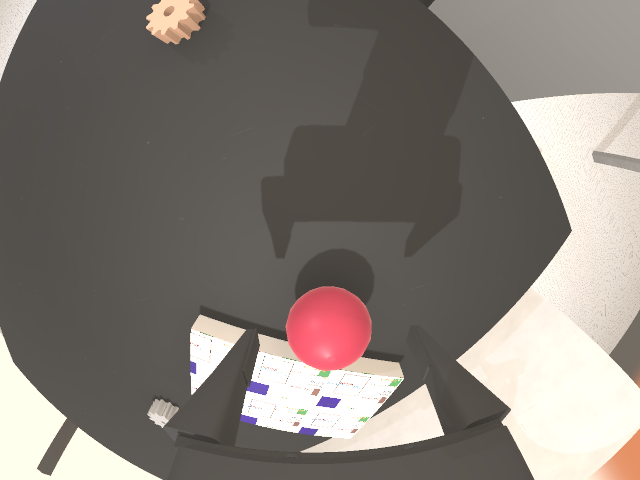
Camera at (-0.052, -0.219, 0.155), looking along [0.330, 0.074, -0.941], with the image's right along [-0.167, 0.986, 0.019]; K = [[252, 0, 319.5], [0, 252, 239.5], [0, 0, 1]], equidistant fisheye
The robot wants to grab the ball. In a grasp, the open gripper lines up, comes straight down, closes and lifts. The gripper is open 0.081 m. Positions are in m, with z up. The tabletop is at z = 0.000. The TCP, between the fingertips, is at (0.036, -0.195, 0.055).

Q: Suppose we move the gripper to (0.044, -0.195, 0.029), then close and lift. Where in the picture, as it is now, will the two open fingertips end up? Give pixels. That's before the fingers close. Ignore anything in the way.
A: (264, 320) and (391, 318)

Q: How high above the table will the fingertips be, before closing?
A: 0.029 m

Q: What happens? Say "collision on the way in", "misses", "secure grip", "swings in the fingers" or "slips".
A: secure grip

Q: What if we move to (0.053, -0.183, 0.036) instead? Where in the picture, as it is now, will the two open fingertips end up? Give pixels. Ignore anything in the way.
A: (281, 339) and (406, 335)

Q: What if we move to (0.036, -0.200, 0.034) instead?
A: (255, 313) and (390, 311)

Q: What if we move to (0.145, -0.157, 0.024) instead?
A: (303, 405) and (391, 400)

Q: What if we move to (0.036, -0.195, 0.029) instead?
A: (266, 309) and (395, 307)

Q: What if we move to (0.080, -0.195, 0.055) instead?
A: (257, 385) and (383, 383)

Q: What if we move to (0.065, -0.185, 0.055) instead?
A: (273, 373) and (405, 368)
